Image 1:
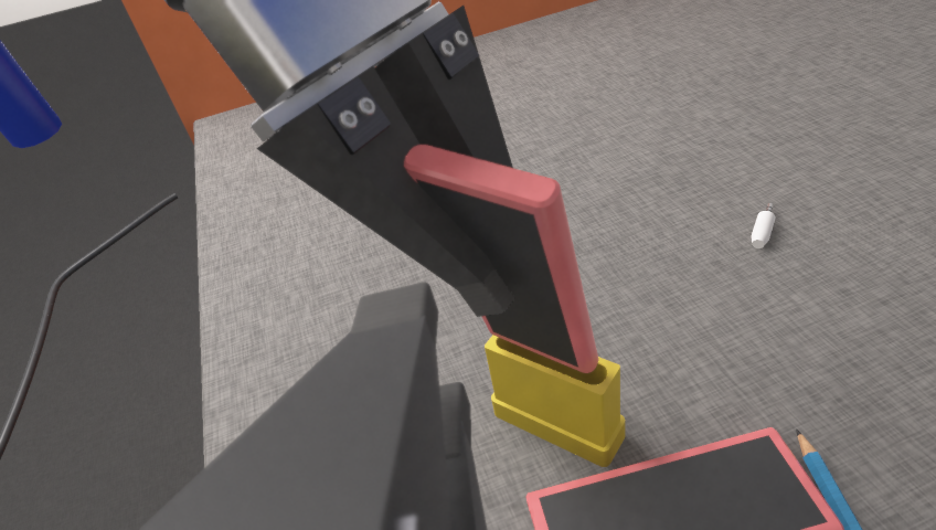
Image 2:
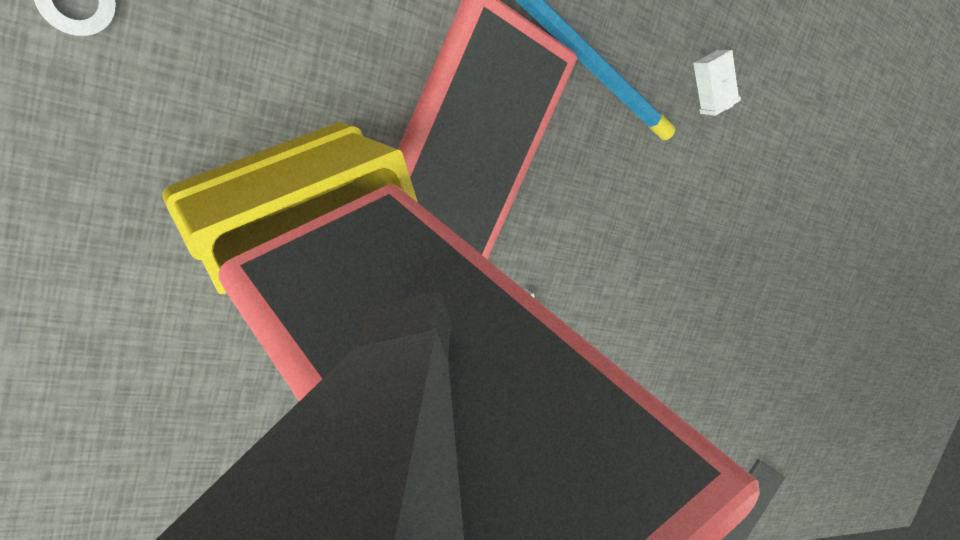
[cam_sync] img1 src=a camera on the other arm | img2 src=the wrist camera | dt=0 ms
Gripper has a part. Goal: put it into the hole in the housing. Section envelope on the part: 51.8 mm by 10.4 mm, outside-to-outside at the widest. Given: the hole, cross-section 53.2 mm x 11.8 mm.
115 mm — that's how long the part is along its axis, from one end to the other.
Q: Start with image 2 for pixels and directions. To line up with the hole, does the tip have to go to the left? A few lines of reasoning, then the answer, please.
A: Tip at (314, 234), hole at (313, 219)
Gap along the axis ≈ 7.8 mm
Pushed straight in, it lands at (306, 227)
Its miss has a component of 7.4 px to the left
Scale that way ≈ 3.73 px/mm
Offset = 7.4 / 3.73 = 2.0 mm
Final answer: no

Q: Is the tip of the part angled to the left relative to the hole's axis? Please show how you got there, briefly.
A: Tip at (314, 234)
50 mm back along its center line: (417, 345)
If it were straight, that would be at (387, 298)
The difference has a component of 32.7 px to the right
At about 4.67 px/mm, that's 32.7 / 4.67 = 7.0 mm
Its back end leans asin(7.0 / 50) = 8° that way, so its tip points to the left
Final answer: yes

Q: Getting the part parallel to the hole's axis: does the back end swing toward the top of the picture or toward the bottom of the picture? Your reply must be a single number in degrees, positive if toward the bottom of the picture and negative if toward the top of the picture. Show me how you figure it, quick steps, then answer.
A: Tip at (314, 234)
50 mm back along its center line: (417, 345)
If it were straight, that would be at (387, 298)
The difference has a component of 57.1 px toward the bottom of the picture
At about 4.5 px/mm, that's 57.1 / 4.5 = 12.7 mm
Its back end leans asin(12.7 / 50) = 15° that way, so its tip points toward the top of the picture
Final answer: -15

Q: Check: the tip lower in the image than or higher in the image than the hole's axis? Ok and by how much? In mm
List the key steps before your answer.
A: Tip at (314, 234), hole at (313, 219)
Gap along the axis ≈ 7.8 mm
Pushed straight in, it lands at (306, 227)
Its miss has a component of 6.8 px toward the bottom of the picture
Scale that way ≈ 3.61 px/mm
Offset = 6.8 / 3.61 = 1.9 mm
Final answer: lower, 1.9 mm

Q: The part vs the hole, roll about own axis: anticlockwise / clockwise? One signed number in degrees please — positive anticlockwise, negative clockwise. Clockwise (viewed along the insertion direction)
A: 1

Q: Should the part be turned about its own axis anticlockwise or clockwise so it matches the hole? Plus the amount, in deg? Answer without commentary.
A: clockwise, 1 degree

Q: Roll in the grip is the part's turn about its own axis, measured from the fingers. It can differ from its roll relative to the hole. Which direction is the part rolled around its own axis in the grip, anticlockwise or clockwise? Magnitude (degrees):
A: 0 degrees

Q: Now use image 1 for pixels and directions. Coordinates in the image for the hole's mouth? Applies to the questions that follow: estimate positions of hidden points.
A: (549, 355)

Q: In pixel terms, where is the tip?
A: (541, 344)

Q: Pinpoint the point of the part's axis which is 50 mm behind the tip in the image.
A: (519, 285)

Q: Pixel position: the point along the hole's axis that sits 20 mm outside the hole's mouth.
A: (546, 324)

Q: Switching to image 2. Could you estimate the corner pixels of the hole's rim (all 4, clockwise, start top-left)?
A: (206, 240), (394, 163), (406, 201), (226, 280)

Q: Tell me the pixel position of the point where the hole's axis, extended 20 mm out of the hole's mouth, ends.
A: (336, 238)

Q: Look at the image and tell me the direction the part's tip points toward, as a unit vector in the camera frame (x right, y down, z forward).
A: [-0.59, -0.50, 0.63]

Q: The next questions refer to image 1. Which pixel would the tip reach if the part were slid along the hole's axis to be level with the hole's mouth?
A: (543, 355)
